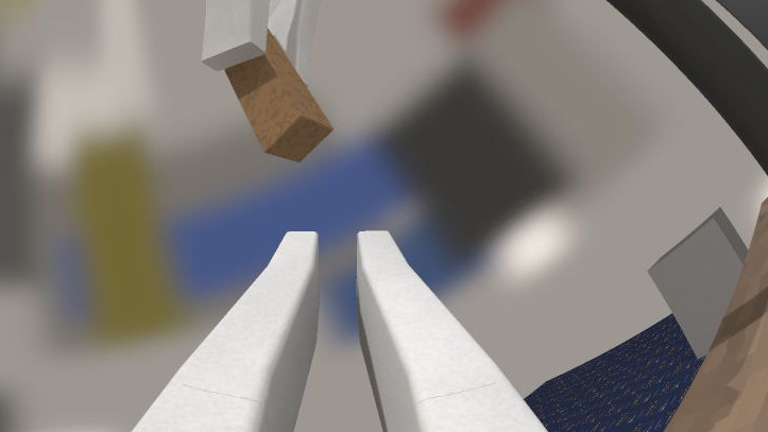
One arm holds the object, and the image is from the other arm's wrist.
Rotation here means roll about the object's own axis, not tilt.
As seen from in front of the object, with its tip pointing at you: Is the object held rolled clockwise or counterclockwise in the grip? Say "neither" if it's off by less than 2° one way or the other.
counterclockwise
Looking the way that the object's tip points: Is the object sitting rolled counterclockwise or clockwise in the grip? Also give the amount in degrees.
8° clockwise
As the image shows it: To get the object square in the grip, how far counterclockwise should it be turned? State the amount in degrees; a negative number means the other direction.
-8
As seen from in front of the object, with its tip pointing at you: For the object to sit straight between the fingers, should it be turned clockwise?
yes
